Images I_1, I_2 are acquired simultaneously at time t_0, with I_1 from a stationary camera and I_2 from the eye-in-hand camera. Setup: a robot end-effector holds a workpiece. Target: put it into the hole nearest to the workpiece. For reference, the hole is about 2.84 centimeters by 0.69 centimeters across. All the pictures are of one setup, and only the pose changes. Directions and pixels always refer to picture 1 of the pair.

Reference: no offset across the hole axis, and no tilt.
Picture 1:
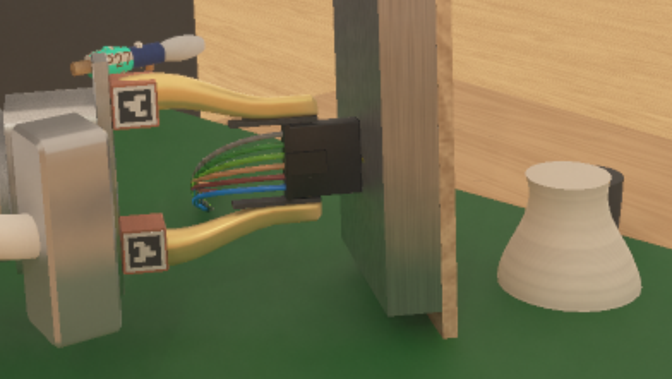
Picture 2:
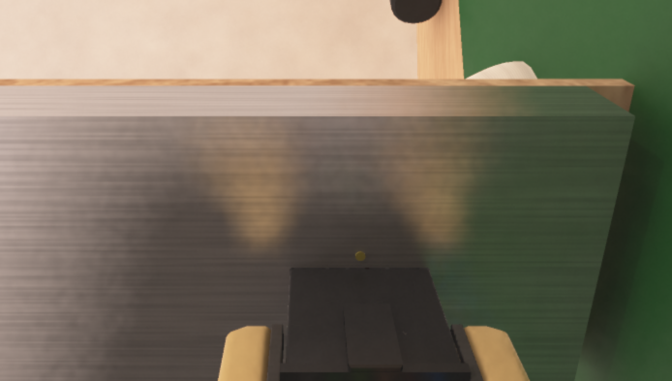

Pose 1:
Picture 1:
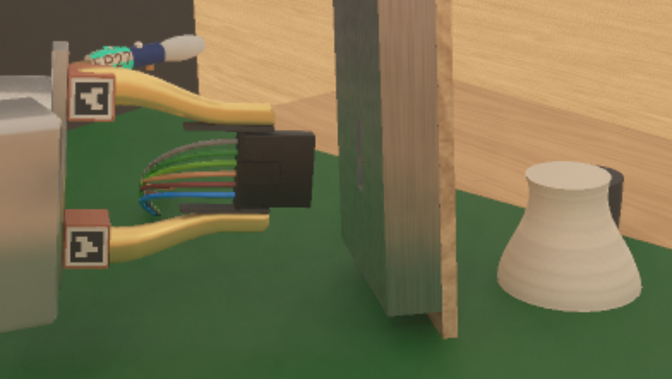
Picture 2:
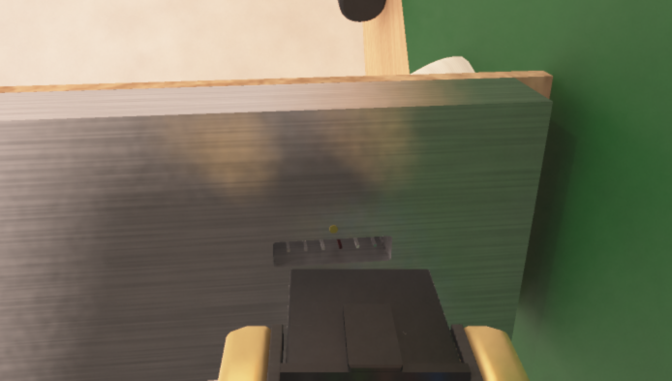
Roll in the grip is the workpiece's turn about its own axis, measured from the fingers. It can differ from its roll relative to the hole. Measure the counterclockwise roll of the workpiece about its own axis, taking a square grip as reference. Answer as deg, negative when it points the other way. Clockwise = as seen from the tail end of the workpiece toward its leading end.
0

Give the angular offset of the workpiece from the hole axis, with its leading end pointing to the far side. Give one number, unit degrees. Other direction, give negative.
2

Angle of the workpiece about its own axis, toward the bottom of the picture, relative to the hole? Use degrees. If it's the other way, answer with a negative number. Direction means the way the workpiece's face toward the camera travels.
0

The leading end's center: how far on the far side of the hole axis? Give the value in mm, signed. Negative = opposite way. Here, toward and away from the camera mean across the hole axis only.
-3.8

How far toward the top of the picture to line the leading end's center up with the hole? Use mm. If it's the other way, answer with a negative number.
4.1

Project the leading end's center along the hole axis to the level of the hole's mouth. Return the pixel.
(362, 165)

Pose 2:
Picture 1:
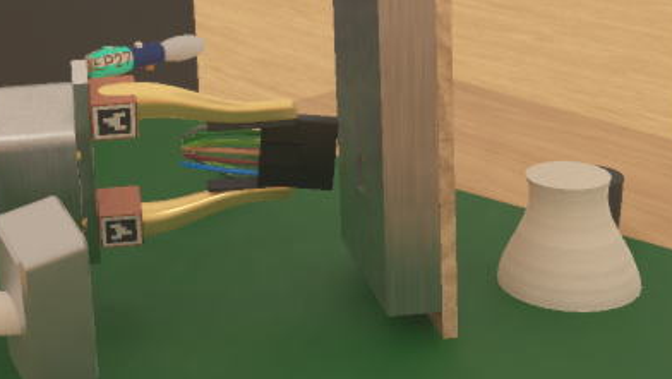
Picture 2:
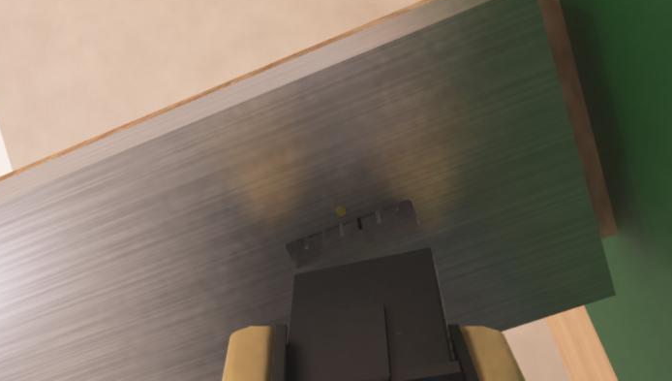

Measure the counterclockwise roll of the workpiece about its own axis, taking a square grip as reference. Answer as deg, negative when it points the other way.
18

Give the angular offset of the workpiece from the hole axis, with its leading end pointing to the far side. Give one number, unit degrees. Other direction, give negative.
-6

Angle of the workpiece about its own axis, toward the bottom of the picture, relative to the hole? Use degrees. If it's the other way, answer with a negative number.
5

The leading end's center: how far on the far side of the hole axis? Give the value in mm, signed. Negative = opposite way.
4.2

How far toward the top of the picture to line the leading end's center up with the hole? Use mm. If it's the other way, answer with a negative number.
-1.0

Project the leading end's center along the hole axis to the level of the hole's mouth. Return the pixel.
(356, 152)

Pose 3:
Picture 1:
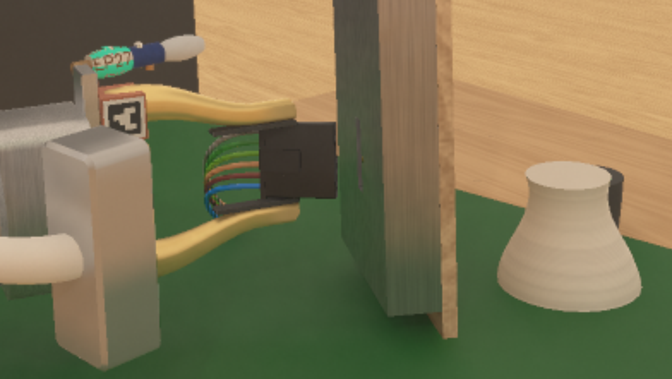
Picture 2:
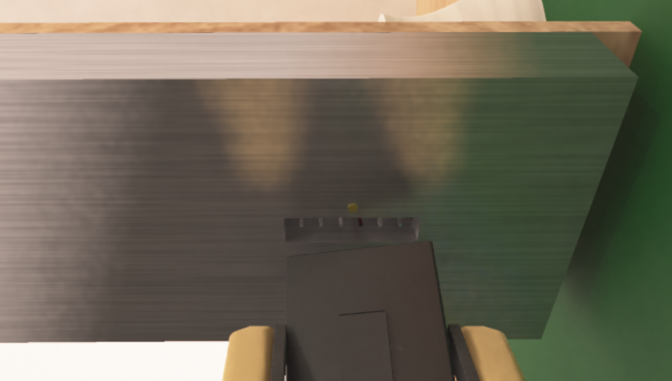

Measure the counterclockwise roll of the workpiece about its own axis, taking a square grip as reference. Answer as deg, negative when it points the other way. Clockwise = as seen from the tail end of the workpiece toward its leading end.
12

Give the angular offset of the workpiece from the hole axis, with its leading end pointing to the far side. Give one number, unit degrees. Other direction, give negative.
-19

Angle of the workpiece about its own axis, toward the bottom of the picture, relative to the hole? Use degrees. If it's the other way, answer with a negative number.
-12

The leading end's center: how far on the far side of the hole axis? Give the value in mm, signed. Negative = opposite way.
-1.6

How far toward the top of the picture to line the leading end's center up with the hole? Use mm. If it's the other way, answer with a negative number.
1.5

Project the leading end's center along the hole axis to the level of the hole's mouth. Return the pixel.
(360, 158)
